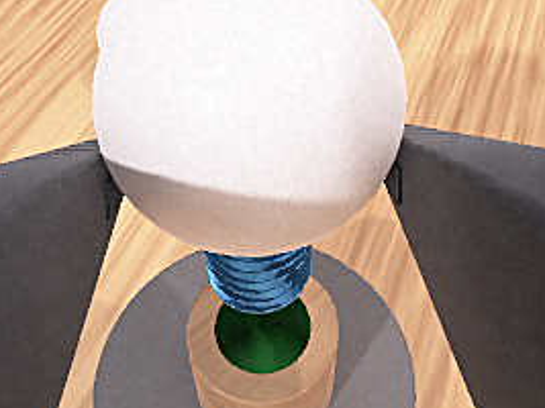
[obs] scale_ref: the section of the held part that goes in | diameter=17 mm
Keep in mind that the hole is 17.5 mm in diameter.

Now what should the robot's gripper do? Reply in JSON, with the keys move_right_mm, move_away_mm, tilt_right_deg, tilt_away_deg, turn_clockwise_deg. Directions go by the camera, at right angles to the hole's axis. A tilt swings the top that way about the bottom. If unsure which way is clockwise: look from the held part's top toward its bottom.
{"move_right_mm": 0.2, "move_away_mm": -0.1, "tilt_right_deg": 0, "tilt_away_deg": 0, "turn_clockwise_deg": 0}

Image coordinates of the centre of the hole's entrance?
[262, 326]

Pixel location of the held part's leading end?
[259, 268]

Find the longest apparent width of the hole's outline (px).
97 px

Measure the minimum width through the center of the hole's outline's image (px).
91 px

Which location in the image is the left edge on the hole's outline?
[214, 329]

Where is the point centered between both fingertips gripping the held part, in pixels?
[253, 146]

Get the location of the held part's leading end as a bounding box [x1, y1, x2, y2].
[211, 228, 306, 312]

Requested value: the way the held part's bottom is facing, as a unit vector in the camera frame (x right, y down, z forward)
[-0.01, 0.71, 0.70]

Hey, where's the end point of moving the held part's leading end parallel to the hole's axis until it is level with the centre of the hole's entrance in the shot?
[261, 325]
